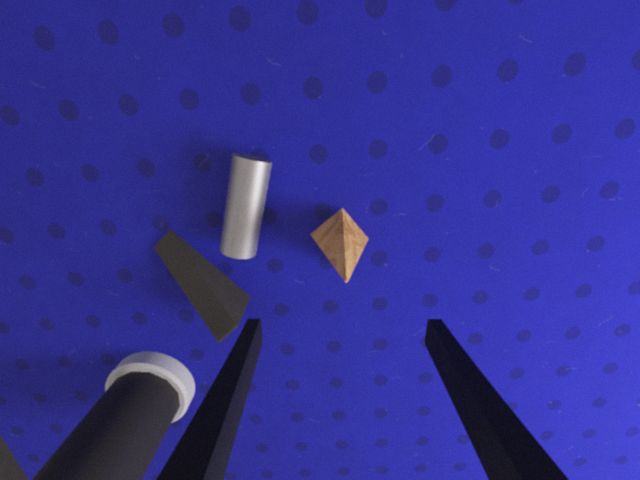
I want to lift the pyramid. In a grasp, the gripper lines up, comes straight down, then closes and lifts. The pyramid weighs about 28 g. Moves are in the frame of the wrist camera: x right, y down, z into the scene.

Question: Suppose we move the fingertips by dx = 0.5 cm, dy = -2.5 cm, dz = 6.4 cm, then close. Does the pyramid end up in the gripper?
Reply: Yes.
